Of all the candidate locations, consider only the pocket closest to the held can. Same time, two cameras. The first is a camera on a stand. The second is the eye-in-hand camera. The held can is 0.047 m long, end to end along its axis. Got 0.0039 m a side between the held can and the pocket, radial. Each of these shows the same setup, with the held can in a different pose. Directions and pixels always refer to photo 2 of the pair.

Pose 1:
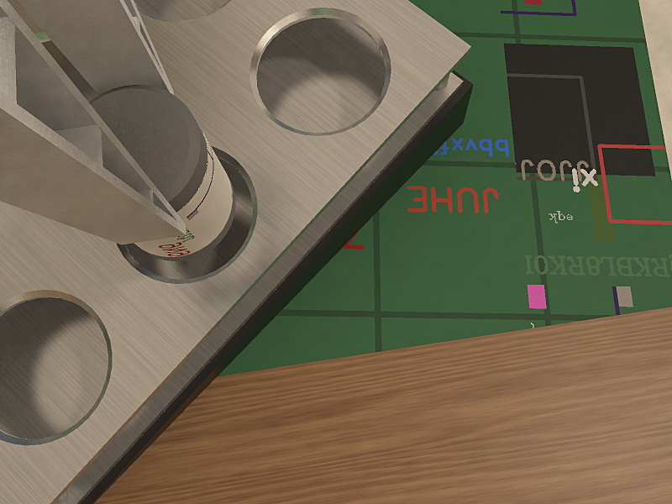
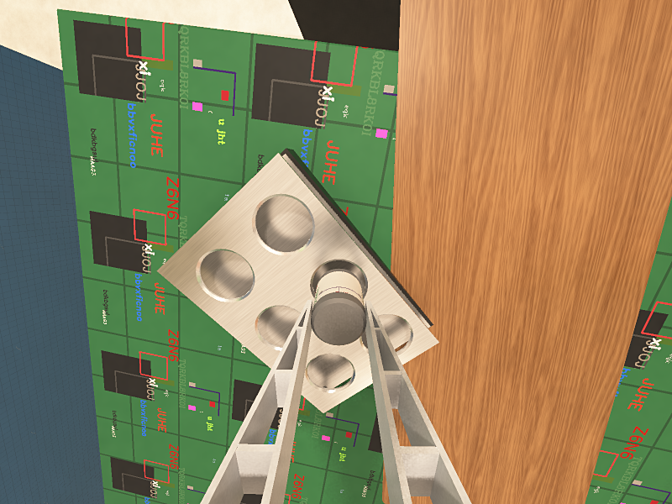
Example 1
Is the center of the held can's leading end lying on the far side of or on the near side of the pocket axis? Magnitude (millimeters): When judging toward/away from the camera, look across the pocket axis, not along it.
0.0 mm

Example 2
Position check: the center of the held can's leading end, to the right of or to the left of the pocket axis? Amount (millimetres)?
0.0 mm

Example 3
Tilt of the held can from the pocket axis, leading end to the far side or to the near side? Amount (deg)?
0.0 degrees

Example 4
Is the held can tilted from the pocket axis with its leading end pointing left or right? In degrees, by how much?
0.0 degrees

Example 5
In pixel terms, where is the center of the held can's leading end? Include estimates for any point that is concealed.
(339, 287)

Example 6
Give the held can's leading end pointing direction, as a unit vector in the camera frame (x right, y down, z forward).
[0.01, -0.36, 0.93]

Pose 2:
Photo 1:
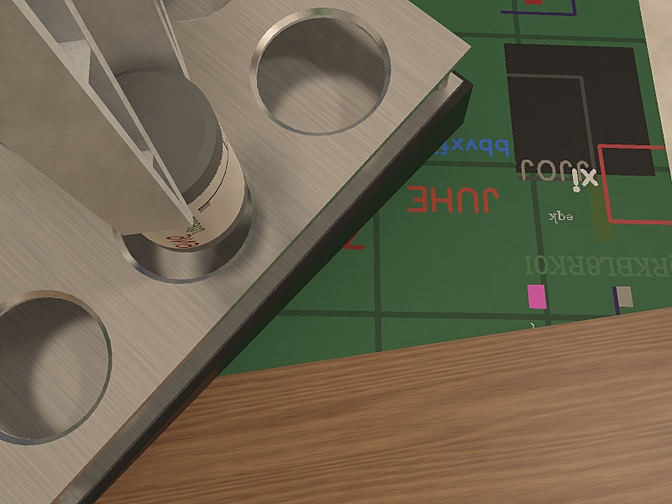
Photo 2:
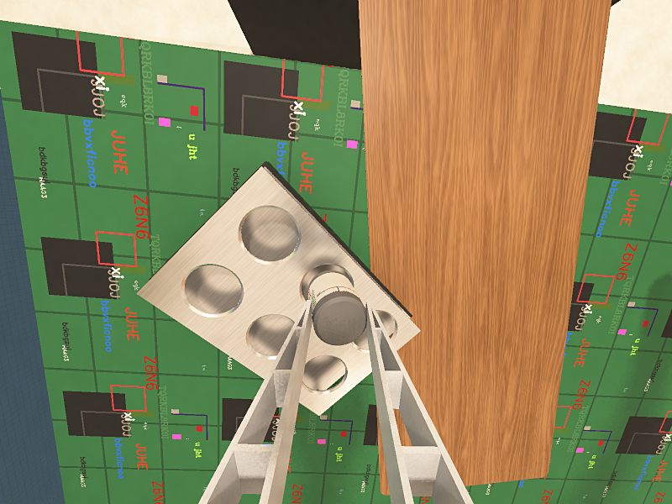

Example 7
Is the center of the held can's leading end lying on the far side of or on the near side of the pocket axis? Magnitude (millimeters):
near side, 4.8 mm

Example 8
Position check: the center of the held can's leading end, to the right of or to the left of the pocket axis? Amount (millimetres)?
right, 1.4 mm

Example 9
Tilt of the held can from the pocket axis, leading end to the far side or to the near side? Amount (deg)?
far side, 0.4 degrees

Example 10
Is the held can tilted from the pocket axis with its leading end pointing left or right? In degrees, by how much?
left, 1.7 degrees

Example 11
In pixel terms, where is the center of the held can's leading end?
(329, 289)

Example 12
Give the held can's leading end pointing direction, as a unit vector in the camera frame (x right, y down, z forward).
[-0.19, -0.31, 0.93]

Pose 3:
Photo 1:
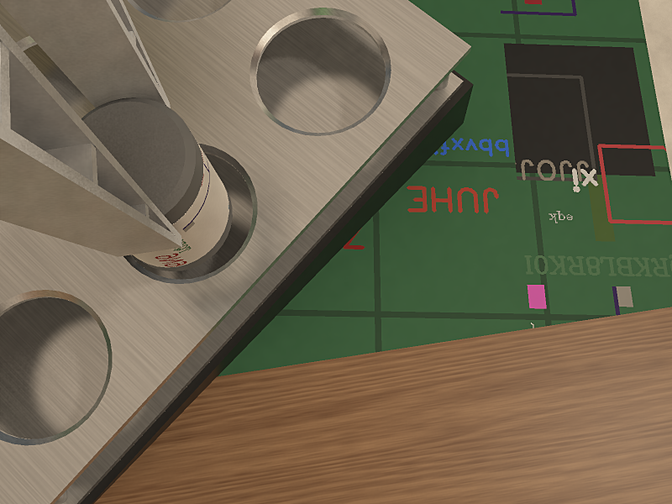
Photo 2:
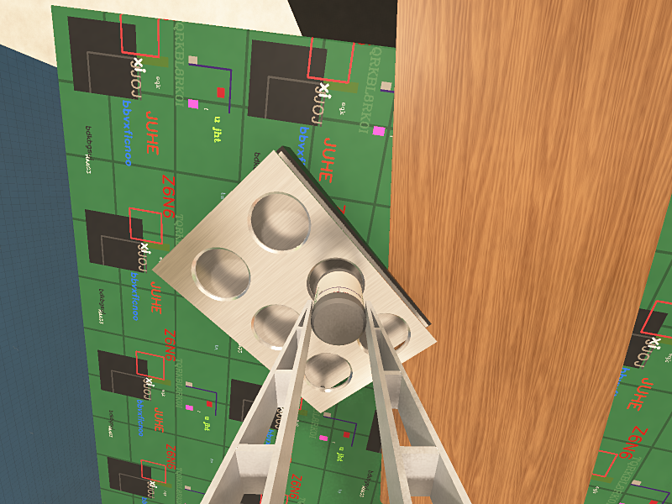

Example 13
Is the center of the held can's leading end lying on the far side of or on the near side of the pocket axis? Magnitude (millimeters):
far side, 1.4 mm

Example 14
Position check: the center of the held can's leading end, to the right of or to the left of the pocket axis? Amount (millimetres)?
right, 2.5 mm

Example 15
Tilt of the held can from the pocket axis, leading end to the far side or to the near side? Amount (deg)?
near side, 0.2 degrees

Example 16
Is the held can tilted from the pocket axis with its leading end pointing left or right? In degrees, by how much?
0.0 degrees

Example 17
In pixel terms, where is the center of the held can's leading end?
(338, 287)

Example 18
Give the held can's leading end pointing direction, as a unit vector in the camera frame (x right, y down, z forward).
[0.01, -0.36, 0.93]
